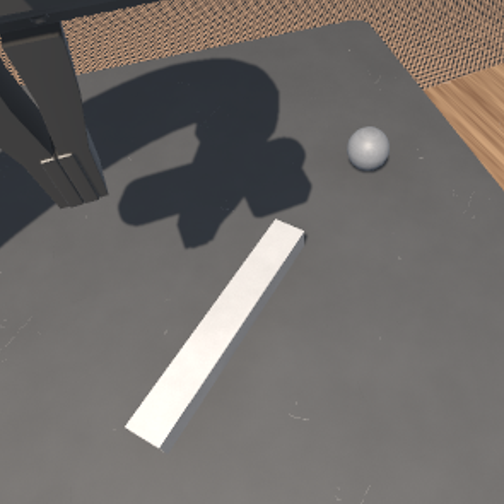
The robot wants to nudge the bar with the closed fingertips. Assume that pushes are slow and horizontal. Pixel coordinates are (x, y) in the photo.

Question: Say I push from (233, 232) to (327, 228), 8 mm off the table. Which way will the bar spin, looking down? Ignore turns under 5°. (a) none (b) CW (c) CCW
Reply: b

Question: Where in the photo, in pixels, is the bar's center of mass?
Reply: (228, 322)

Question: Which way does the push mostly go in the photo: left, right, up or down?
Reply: right
